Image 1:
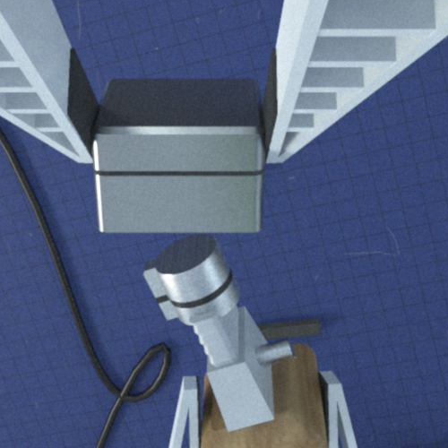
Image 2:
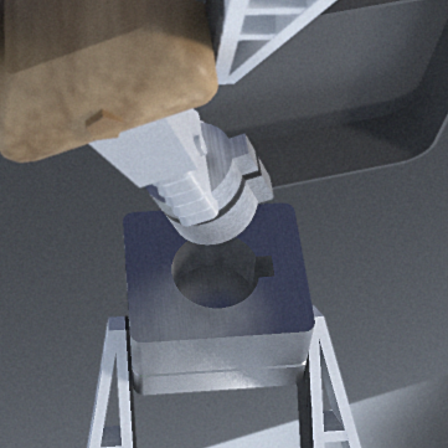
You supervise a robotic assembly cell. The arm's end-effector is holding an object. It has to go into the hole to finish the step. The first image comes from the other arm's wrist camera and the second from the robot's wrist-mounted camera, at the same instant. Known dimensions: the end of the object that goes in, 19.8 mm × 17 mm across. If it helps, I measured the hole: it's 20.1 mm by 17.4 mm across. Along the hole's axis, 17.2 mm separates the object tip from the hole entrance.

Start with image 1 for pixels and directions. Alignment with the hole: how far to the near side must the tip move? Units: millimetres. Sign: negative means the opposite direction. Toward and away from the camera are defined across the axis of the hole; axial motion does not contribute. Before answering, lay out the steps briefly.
Image 1: tip at (185,253), hole at (182,198)
Image 2: tip at (215,206), hole at (215,269)
Let g be the gap along the axis, d the offset away from image 1's camera, and s the offset to the right in image 1
s ≈ 0.4 mm
In image 1 it looks 13.4 mm out along the axis: 0.88 g - 0.48 d = 13.4
In image 2 it looks 11.7 mm out along the axis: 0.52 g + 0.85 d - 0.1 s = 11.7
Solving: g = 17.1 mm, d = 3.4 mm
Answer: 3.4

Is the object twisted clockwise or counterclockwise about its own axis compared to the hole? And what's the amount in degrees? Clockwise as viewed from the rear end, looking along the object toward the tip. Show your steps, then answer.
Across its tip, its midline runs from (149,264) to (221,241)
Matched to the hole, that would run from (149,265) to (221,241)
So it's rolled about 1° counterclockwise
Answer: 1° counterclockwise

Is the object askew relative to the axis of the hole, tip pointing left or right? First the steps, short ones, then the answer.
Tip at (185,253)
50 mm back along its center line: (256,399)
If it were straight, that would be at (188,407)
The difference has a component of 67.6 px right
At about 3.68 px/mm, that's 67.6 / 3.68 = 18.4 mm
Its rear end leans asin(18.4 / 50) = 22° that way, so its tip points left
Answer: left

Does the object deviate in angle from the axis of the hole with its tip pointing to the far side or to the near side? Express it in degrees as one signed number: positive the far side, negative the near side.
2
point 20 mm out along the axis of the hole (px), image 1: (184,270)
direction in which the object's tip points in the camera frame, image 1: [-0.37, -0.83, -0.42]
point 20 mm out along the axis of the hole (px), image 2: (219,212)
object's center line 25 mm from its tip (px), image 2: (167,133)
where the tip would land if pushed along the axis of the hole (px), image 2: (212,255)
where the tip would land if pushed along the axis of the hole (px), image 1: (183,191)

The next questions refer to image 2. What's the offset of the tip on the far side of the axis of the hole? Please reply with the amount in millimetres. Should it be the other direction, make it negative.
3.2

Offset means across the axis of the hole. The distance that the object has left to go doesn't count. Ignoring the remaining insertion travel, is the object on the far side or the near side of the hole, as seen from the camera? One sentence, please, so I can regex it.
It is on the far side.
